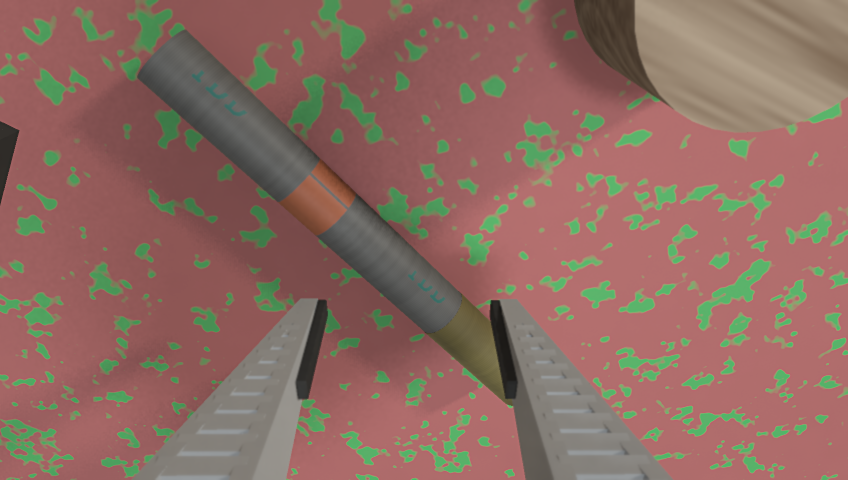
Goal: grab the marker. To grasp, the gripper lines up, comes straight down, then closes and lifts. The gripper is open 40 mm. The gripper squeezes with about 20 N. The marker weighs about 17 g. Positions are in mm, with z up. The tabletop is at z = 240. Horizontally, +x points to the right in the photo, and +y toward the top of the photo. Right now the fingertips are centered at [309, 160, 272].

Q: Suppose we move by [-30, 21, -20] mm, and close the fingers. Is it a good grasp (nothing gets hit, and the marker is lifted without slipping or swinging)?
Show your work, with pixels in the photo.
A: Open fingertips: [216, 195] and [370, 195]
Their height above the table: 11 mm
Way in: clear.
The fingers overlap it by 5 mm from their tips.
They meet a corner or a slope.
That's too steep for friction to hold.
Answer: No

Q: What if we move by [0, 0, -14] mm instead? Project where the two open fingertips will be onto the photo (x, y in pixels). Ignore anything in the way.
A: [335, 276] and [483, 276]

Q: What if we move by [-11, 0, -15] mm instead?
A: [294, 273] and [442, 273]

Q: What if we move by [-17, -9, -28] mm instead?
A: [285, 274] and [419, 274]

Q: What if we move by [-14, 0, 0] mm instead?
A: [271, 307] and [434, 307]
